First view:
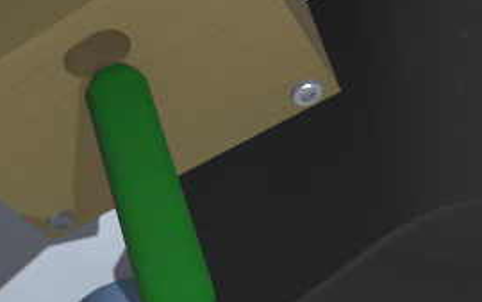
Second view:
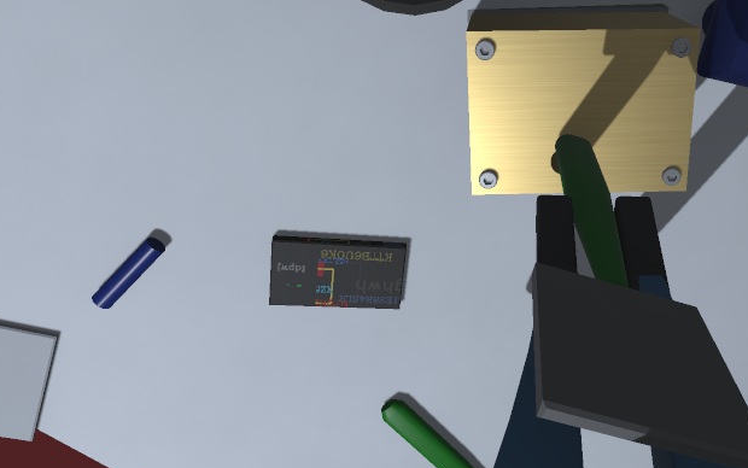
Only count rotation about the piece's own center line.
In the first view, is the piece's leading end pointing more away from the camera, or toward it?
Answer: Away
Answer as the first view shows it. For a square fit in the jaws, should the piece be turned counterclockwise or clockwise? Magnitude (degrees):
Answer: Counterclockwise, 16°
